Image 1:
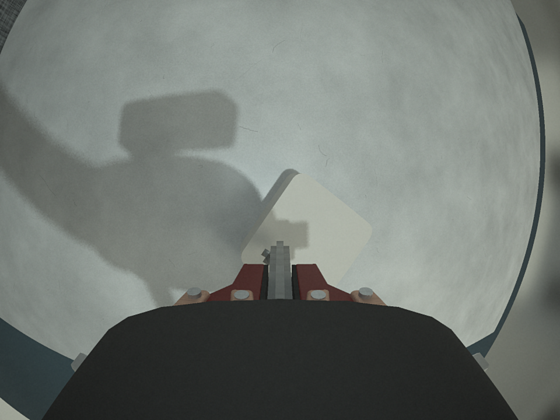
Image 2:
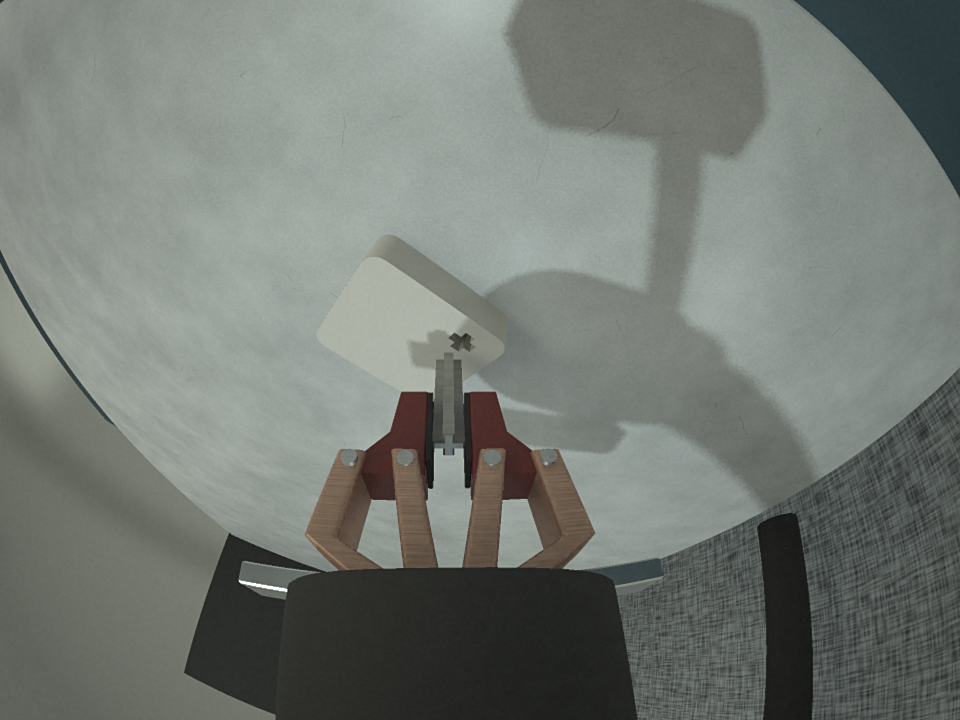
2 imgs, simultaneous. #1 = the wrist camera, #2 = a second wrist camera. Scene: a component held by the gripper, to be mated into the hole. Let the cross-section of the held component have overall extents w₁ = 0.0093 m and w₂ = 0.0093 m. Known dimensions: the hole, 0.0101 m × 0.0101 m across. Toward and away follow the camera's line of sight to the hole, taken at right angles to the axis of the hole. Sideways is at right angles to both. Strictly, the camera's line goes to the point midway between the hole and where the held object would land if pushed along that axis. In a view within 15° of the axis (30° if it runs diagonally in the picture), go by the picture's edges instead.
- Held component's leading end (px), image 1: [279, 247]
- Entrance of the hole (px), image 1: [270, 256]
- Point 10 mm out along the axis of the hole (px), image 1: [274, 263]
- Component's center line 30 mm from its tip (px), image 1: [279, 288]
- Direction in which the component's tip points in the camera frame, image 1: [0.00, -0.41, 0.91]
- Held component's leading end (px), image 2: [448, 362]
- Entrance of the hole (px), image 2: [462, 342]
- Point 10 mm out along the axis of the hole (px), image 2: [456, 362]
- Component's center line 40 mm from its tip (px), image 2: [448, 439]
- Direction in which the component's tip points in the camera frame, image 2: [-0.06, -0.57, 0.82]
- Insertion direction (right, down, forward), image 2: [0.15, -0.73, 0.66]
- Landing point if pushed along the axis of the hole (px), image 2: [451, 352]
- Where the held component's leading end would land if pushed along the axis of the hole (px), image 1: [278, 244]
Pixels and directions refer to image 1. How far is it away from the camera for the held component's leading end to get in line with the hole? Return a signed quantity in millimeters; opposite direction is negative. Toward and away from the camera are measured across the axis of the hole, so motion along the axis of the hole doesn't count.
3.9
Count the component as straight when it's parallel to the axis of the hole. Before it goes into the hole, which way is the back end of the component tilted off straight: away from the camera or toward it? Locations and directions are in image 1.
The back end is tilted 8° away from the camera.
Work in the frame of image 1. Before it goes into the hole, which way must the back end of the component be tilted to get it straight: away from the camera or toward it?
The back end must be tilted 8° toward the camera.
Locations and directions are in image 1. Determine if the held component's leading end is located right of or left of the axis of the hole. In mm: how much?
Right, 6.3 mm
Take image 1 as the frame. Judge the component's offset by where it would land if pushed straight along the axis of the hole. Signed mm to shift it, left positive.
6.3 mm
